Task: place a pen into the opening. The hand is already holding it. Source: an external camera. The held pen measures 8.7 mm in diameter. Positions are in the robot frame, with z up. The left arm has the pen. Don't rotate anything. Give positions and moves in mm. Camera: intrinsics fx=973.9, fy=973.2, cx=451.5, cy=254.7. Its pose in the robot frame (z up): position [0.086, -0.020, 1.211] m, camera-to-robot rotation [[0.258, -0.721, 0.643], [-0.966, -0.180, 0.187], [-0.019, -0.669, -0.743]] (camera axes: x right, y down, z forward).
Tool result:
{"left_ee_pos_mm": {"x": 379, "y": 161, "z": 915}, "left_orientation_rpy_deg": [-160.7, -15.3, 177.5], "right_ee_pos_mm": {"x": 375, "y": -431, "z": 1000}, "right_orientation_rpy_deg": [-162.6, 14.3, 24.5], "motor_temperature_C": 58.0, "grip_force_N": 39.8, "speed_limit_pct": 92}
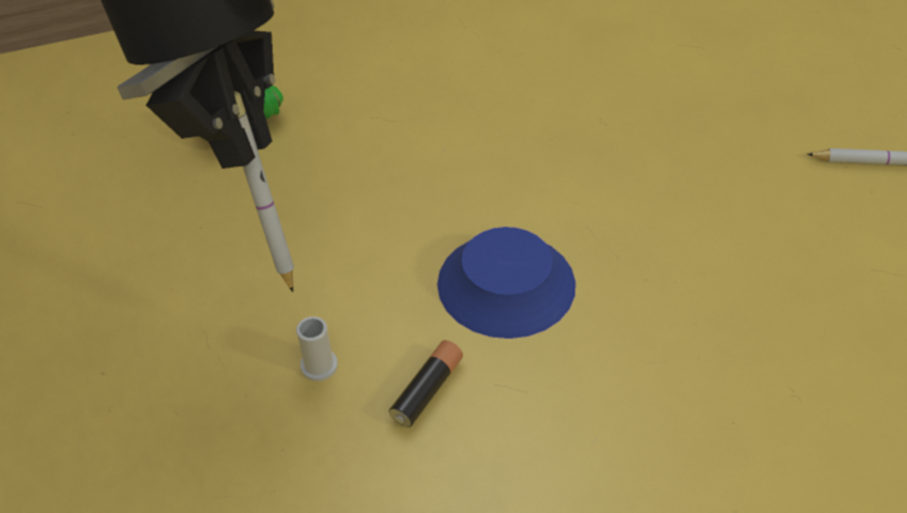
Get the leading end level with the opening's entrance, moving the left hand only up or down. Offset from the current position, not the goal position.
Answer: {"x": 0, "y": 0, "z": -27}
